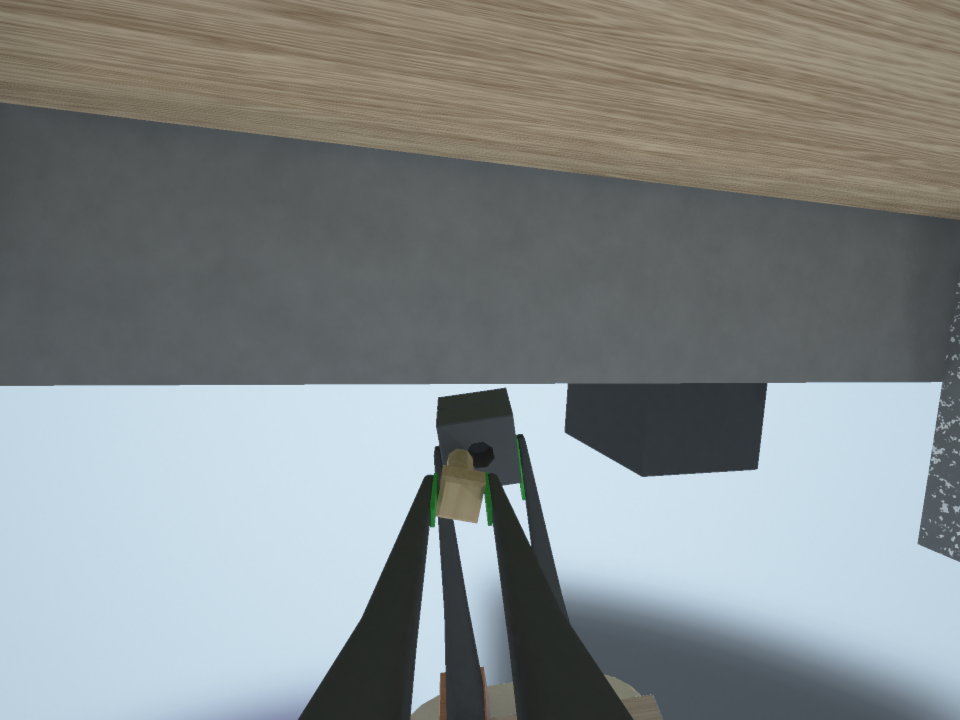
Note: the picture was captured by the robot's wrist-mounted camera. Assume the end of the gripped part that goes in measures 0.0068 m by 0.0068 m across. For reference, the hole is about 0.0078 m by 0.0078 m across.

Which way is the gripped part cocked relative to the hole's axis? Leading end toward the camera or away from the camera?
away
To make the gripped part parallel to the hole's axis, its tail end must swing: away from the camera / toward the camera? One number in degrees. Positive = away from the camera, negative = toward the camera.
7
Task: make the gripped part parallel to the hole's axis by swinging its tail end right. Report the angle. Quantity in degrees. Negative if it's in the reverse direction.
0
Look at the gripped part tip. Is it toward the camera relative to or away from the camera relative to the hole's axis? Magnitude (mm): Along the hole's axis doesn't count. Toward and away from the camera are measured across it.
0.4 mm away
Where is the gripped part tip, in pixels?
(459, 460)
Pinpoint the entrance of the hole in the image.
(479, 455)
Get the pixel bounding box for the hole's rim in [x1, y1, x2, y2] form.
[465, 442, 493, 468]
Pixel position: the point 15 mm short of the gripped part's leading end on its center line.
(459, 481)
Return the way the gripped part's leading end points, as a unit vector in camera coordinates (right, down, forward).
[-0.04, -0.17, 0.98]
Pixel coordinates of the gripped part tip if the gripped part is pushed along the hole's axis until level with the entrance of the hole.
(459, 458)
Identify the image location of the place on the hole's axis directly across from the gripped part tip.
(480, 458)
